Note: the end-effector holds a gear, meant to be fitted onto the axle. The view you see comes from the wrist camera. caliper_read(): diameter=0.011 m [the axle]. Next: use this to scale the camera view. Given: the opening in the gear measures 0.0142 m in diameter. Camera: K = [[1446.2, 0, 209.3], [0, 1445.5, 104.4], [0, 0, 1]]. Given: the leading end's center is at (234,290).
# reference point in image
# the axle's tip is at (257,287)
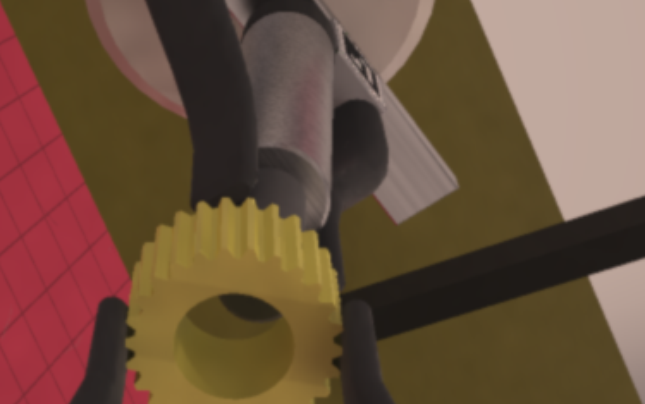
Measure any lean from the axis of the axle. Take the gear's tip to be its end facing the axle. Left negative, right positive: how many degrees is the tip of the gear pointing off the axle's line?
-4°

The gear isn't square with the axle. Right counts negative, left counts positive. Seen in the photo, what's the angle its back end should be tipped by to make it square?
4°

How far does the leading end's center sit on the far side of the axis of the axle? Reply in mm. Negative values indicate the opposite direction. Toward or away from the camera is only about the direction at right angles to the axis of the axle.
-1
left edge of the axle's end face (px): (222,282)
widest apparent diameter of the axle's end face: 72 px
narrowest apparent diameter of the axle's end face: 64 px
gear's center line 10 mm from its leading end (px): (233,330)
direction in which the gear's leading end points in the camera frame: [0.02, -0.36, 0.93]
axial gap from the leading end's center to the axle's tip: 3 mm
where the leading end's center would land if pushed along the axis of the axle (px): (236,280)
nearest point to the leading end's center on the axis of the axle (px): (256,298)
